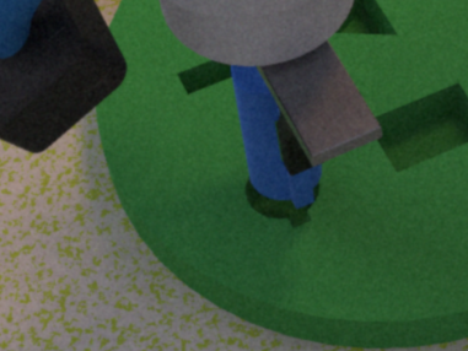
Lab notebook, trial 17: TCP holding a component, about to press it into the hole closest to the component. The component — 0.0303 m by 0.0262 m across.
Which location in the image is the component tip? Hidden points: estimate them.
(285,171)
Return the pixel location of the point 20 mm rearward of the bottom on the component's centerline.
(281,138)
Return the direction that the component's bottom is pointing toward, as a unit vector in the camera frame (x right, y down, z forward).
[-0.02, 0.62, 0.79]
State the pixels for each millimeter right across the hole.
2.8
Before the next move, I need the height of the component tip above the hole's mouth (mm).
8.9 mm
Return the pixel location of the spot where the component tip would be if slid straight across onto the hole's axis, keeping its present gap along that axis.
(280,174)
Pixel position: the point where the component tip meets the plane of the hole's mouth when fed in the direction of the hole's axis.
(287,185)
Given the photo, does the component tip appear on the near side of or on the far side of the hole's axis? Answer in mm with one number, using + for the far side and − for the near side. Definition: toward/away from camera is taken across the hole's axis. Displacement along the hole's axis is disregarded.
0.7
